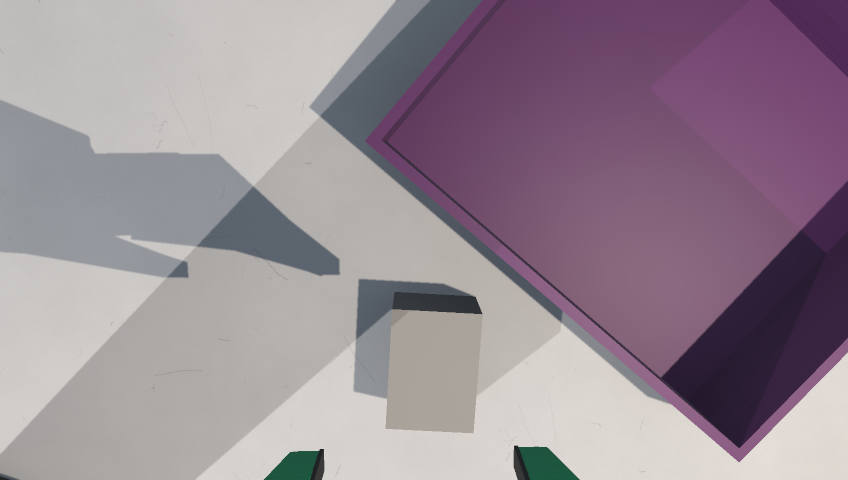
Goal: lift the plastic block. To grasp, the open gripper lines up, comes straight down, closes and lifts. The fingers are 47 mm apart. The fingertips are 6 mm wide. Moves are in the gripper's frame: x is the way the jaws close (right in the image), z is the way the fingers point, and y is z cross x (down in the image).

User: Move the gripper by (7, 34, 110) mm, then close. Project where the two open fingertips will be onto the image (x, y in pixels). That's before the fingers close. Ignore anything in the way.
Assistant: (380, 404) and (488, 402)

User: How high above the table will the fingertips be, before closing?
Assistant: 7 mm

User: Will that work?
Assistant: Yes

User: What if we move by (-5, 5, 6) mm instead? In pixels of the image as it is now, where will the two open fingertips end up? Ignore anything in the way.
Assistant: (309, 465) and (490, 461)

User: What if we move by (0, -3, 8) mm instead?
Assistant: (328, 431) and (508, 428)

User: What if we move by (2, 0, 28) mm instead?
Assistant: (344, 411) and (504, 408)

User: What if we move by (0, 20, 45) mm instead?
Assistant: (346, 445) and (490, 443)
